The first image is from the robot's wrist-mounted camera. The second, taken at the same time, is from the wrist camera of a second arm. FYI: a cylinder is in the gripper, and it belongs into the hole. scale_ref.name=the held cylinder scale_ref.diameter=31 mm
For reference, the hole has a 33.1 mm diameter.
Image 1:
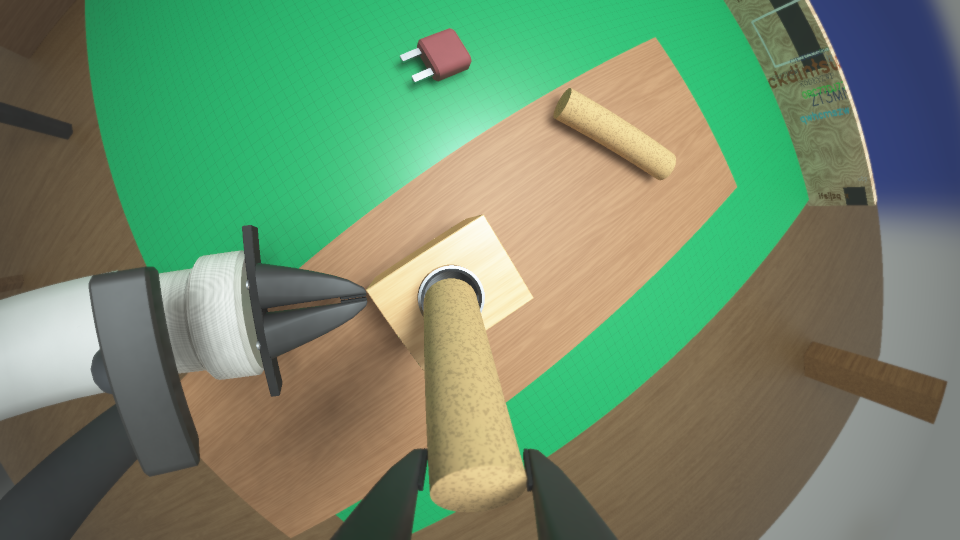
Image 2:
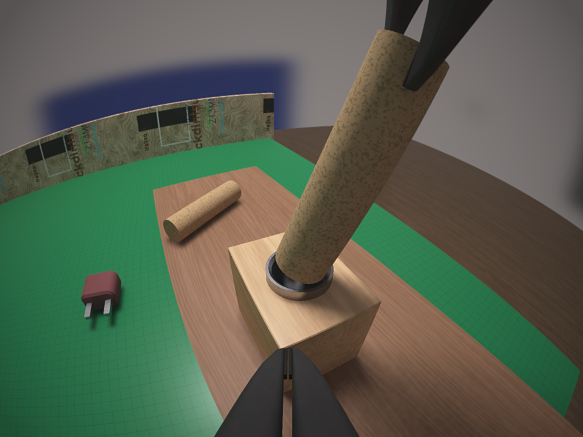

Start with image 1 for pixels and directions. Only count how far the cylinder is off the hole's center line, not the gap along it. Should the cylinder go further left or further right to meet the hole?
right
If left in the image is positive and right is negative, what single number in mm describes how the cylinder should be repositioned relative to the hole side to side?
-2 mm
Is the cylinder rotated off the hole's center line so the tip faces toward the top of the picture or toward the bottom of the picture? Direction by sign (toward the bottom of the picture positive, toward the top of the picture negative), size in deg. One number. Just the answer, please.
-19
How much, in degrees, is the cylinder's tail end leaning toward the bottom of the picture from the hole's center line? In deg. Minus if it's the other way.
+19
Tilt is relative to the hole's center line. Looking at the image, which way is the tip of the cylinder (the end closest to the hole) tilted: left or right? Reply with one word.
right
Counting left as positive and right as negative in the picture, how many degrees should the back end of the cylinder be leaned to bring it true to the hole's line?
-3°
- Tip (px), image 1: (450, 302)
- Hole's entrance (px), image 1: (451, 299)
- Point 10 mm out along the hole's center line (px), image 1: (454, 302)
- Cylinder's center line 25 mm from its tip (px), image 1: (453, 326)
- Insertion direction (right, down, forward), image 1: [-0.21, -0.10, 0.97]
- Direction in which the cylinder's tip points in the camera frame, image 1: [-0.14, -0.42, 0.90]
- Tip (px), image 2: (301, 261)
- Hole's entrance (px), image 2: (299, 266)
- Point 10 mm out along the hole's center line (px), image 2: (300, 253)
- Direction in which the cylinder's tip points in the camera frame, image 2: [-0.34, 0.75, 0.57]
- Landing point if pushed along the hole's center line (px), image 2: (301, 268)
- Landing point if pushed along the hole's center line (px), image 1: (449, 300)
